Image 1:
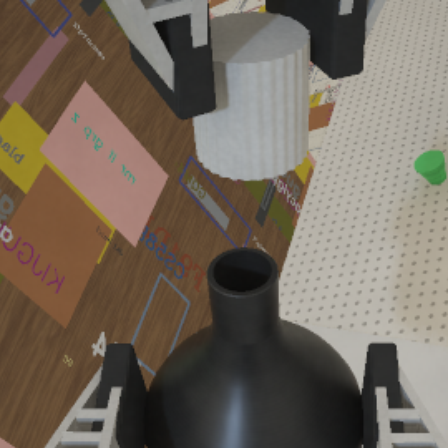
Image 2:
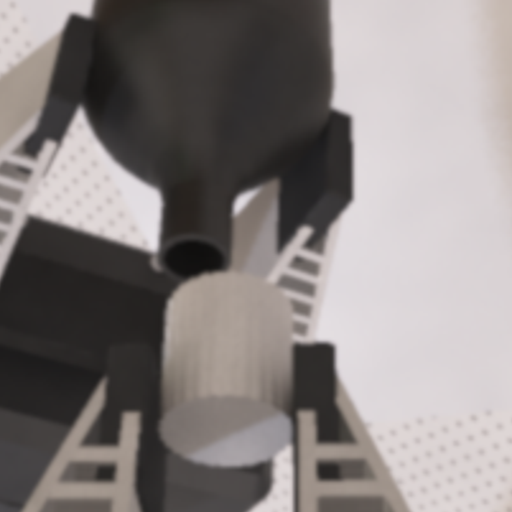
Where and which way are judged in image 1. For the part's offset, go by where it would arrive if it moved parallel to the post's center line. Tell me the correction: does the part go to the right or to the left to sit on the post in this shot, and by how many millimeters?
To the left, 2.6 millimeters
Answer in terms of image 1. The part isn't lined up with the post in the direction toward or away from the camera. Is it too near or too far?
Too far
